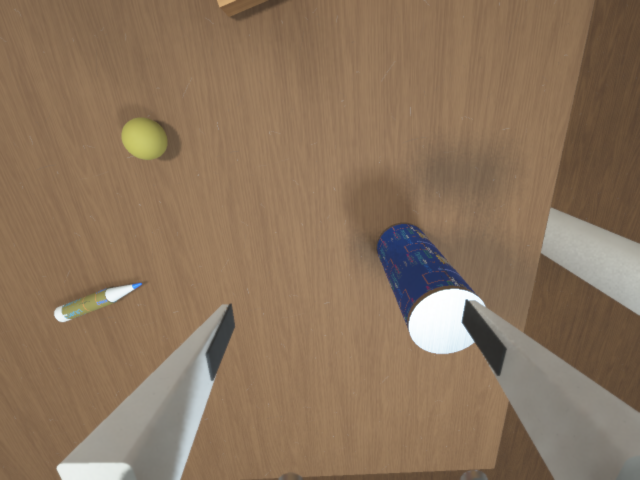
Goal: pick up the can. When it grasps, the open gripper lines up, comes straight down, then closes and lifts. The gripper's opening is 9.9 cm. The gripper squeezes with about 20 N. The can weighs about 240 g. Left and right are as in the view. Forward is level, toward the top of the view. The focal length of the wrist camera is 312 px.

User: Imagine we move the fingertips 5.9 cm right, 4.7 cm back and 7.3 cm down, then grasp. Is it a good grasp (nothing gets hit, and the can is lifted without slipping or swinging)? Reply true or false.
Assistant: true

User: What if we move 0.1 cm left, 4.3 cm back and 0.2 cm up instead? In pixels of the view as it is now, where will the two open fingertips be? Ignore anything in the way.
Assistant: [239, 391] and [446, 388]

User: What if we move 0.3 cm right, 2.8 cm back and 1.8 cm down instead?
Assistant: [253, 339] and [444, 336]

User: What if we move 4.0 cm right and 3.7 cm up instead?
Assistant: [327, 384] and [636, 379]

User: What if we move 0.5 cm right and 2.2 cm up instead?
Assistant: [231, 350] and [501, 345]
